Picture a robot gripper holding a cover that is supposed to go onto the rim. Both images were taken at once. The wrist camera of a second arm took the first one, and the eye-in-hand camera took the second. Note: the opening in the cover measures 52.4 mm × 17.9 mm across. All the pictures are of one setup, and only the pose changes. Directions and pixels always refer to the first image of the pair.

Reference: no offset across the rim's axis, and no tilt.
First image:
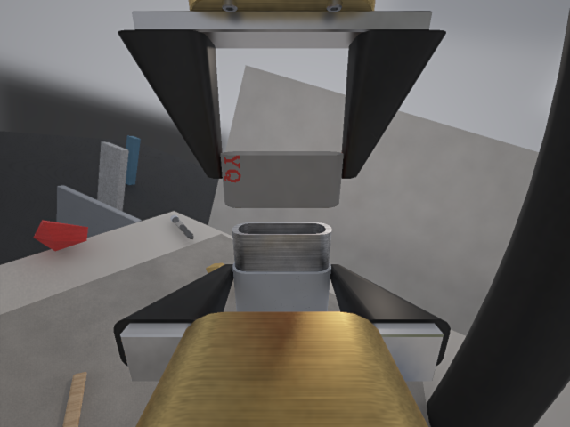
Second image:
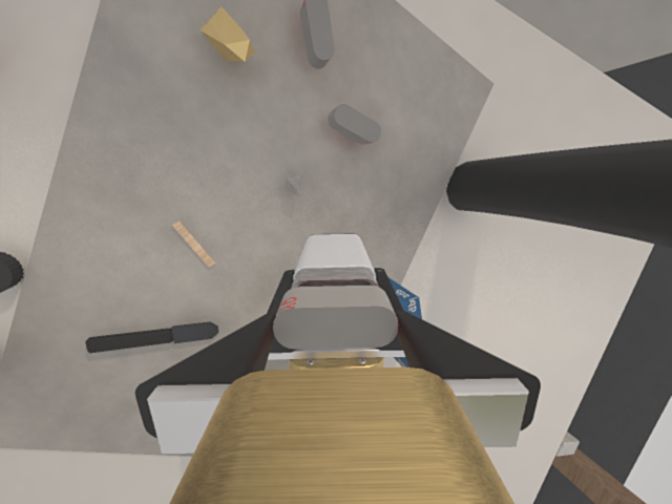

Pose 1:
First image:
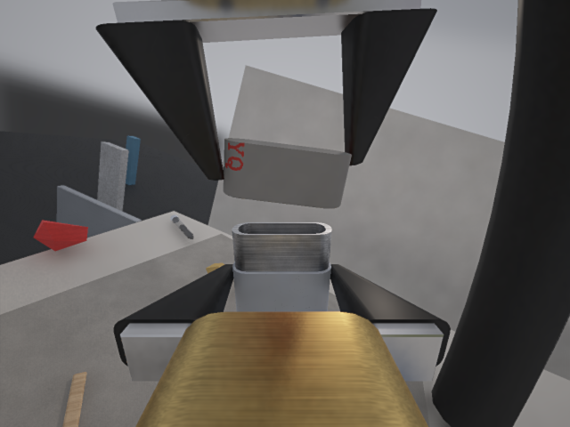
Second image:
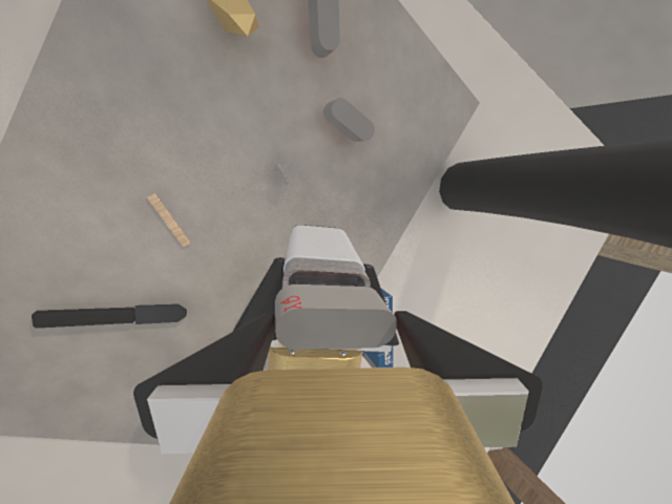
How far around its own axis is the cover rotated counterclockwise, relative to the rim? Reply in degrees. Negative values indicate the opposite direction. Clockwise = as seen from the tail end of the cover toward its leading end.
-1
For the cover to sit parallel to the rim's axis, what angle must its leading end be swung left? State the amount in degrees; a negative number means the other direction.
-7
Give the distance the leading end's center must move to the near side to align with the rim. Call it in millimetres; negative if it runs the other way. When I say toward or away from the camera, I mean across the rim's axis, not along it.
-2.8
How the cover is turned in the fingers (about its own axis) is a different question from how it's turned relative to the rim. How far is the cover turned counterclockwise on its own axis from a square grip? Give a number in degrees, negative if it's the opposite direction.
-9
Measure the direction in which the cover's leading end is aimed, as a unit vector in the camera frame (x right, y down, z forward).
[-0.12, 0.92, 0.37]
